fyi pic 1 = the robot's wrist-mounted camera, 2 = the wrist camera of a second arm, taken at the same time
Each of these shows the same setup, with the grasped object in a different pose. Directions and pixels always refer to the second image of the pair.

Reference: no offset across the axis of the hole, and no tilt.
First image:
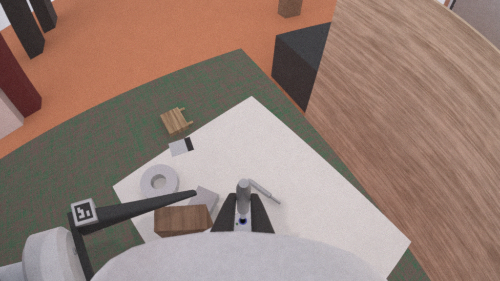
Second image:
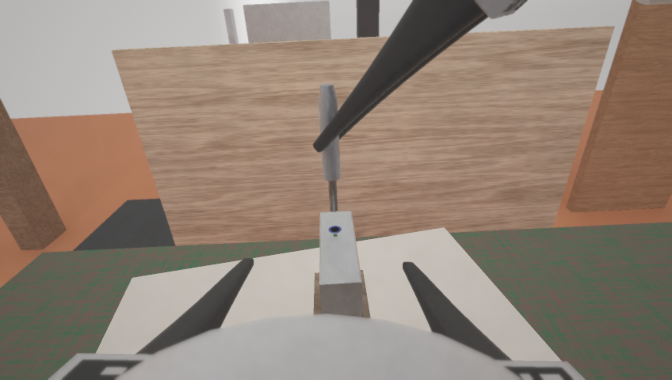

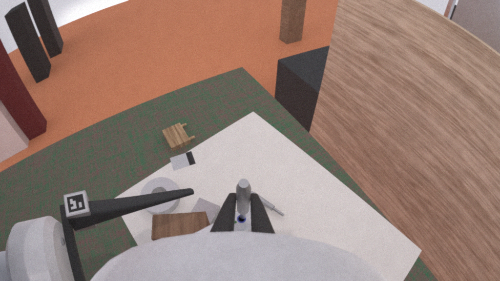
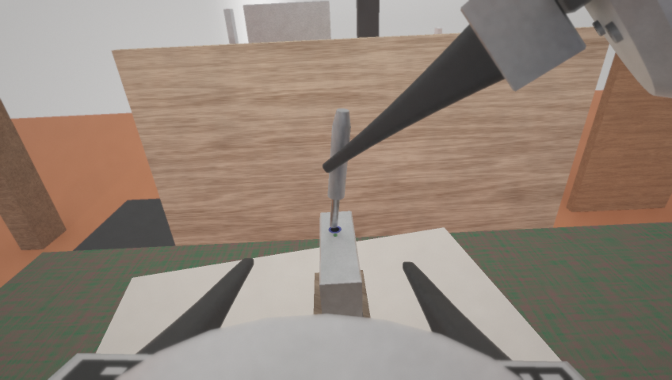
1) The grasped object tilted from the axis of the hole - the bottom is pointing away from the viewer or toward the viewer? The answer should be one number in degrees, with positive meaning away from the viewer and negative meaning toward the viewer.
2
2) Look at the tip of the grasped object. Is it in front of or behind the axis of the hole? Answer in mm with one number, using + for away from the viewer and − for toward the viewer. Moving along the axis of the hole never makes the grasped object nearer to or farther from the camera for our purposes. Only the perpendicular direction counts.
1.5
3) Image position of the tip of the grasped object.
(333, 226)
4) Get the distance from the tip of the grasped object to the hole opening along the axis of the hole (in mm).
0.8

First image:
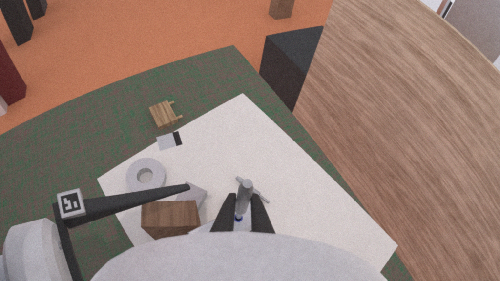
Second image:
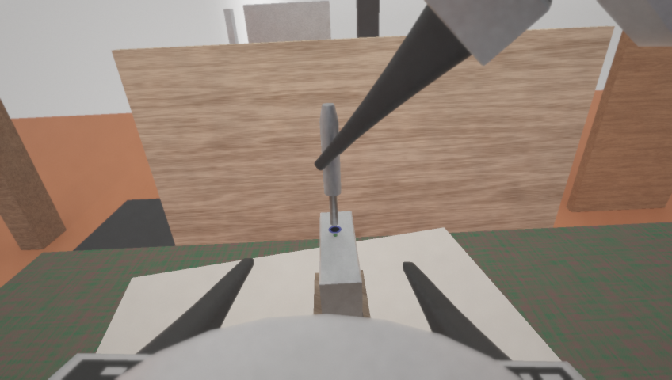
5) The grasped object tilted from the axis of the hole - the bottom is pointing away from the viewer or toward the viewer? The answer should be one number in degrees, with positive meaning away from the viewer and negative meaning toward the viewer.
0
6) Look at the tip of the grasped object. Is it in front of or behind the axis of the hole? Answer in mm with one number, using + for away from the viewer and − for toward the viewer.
0.1
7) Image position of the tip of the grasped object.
(334, 224)
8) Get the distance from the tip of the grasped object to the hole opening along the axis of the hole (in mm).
2.9

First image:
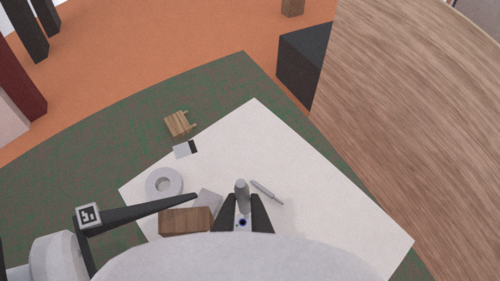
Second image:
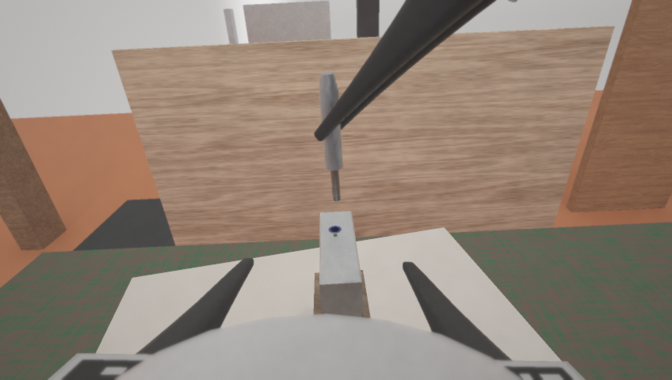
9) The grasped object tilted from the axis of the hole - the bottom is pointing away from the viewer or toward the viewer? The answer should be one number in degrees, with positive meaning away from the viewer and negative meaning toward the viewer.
2
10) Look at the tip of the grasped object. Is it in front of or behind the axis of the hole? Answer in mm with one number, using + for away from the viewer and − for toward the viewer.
2.7
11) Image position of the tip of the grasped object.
(336, 200)
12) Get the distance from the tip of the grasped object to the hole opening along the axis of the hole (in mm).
15.0

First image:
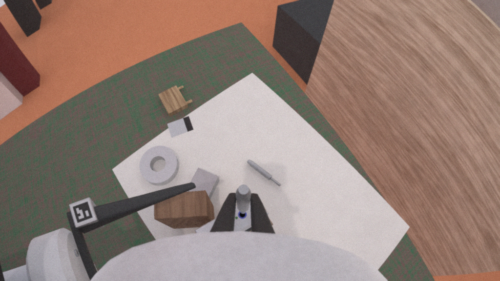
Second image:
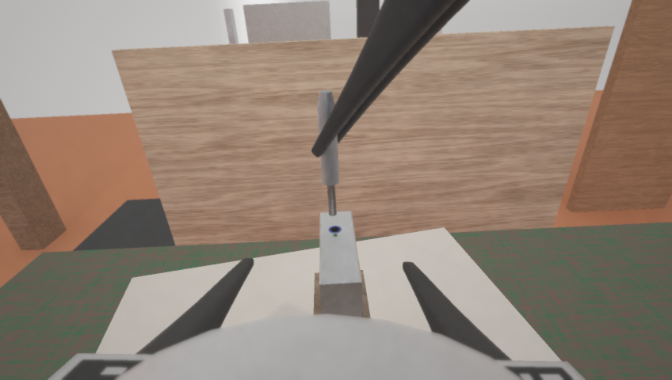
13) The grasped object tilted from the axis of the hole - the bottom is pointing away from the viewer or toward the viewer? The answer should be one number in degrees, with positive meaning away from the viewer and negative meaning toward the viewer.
0
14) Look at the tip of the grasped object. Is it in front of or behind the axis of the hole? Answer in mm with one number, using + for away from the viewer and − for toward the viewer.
0.9
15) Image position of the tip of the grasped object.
(332, 214)
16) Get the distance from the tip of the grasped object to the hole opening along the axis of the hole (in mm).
8.0

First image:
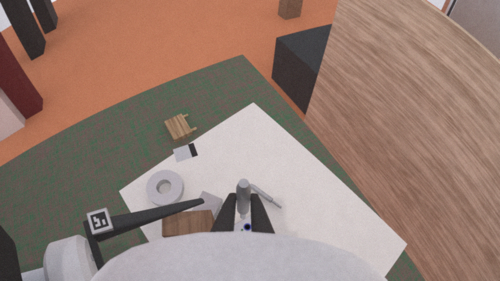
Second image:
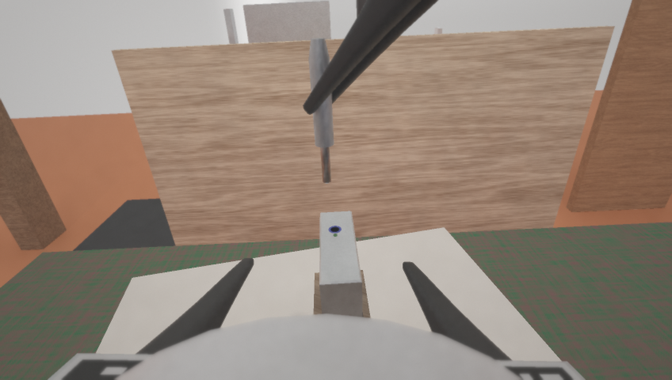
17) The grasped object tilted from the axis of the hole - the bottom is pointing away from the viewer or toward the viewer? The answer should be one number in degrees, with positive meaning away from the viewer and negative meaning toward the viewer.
0
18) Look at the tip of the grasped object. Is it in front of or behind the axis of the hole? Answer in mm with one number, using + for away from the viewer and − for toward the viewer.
-3.1
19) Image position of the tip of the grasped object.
(327, 182)
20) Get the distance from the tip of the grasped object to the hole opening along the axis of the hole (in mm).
28.0
